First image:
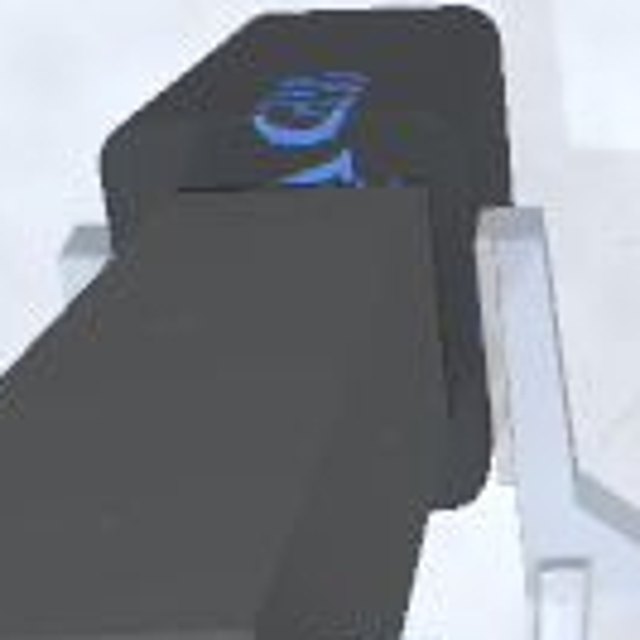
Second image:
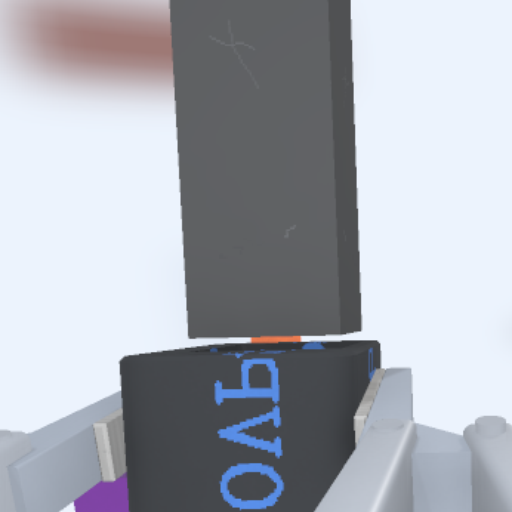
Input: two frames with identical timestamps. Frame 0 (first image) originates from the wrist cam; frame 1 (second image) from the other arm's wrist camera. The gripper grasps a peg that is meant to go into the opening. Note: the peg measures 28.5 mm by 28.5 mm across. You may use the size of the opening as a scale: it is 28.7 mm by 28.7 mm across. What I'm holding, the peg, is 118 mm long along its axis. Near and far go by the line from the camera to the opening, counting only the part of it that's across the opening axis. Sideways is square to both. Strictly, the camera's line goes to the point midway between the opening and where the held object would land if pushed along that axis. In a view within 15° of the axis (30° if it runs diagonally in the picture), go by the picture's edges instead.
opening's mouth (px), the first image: [318, 306]
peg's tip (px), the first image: [315, 312]
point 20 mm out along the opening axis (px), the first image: [292, 357]
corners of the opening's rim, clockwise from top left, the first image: [175, 188], [429, 177], [452, 417], [212, 428]
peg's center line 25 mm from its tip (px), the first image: [282, 378]
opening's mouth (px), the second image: [286, 346]
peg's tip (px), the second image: [285, 334]
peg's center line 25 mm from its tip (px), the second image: [280, 215]
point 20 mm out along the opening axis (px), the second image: [281, 251]
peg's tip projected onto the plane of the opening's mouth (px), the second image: [286, 346]
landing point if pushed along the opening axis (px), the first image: [318, 306]
